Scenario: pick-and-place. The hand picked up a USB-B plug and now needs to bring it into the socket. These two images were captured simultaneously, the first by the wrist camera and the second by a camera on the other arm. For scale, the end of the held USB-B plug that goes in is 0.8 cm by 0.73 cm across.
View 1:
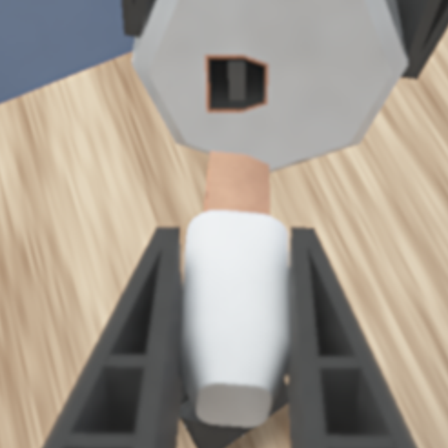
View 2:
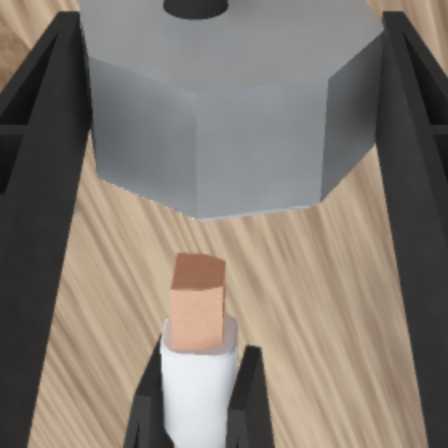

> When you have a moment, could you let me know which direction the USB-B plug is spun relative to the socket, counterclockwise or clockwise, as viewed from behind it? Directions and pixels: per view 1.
Clockwise
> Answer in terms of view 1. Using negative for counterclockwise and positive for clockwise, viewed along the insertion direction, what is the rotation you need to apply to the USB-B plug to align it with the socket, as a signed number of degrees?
-6°
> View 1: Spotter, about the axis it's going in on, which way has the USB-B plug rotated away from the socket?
Clockwise
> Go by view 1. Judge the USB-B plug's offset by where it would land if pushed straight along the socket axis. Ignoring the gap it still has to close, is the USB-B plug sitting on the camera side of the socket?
Yes
